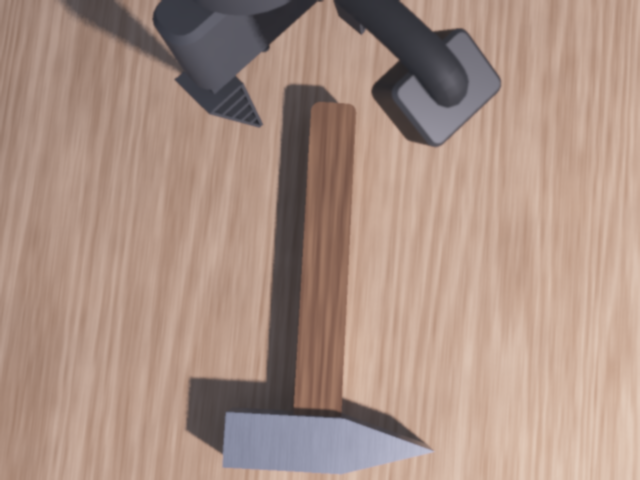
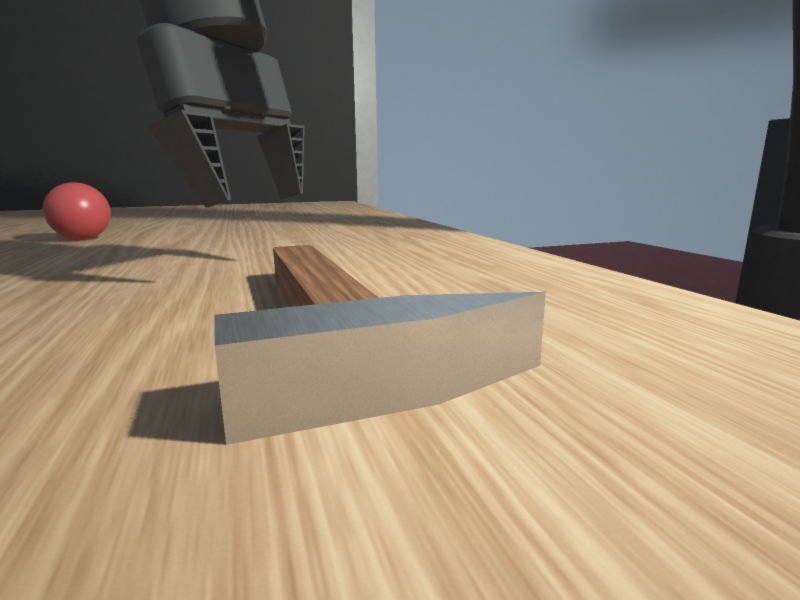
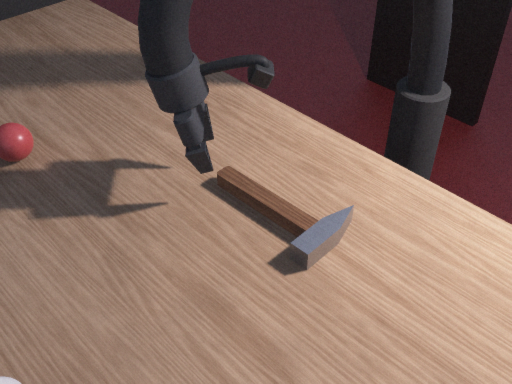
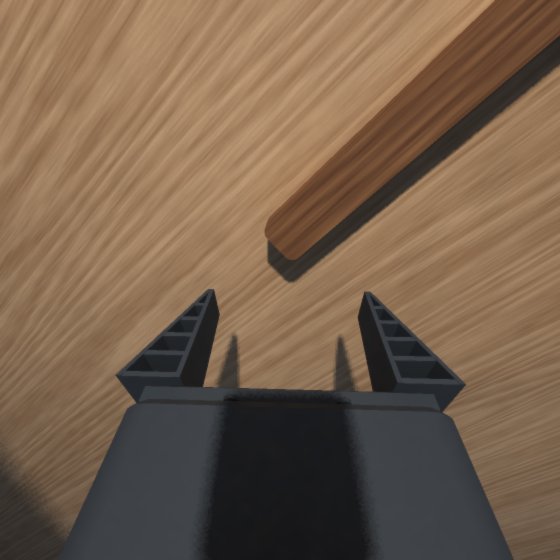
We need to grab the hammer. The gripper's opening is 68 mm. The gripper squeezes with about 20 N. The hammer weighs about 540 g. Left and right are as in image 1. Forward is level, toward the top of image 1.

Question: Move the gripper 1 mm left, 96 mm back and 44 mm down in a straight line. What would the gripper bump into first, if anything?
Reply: The hammer
